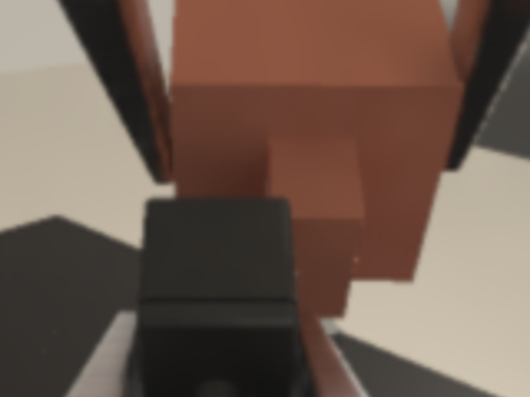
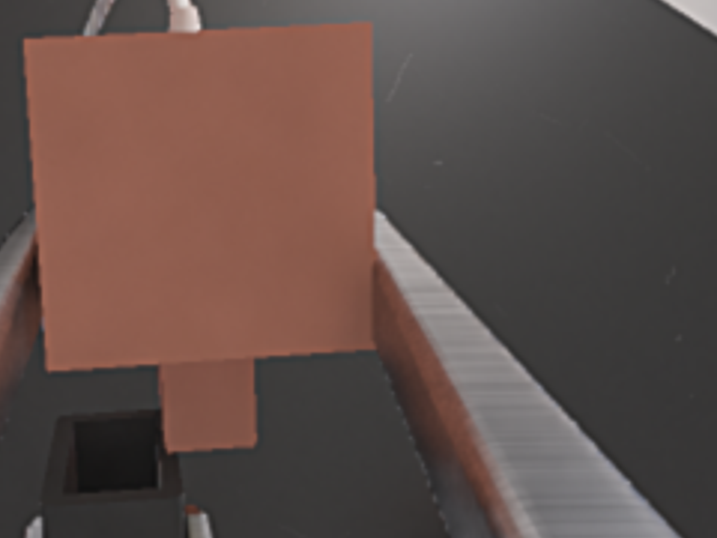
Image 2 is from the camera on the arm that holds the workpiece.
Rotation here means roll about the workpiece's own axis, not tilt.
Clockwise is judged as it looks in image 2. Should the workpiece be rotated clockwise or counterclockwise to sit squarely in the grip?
Clockwise
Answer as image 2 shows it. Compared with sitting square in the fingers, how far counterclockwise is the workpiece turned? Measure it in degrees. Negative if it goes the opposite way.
5
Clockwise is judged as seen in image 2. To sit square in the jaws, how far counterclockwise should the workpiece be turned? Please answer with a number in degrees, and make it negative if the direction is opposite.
-5
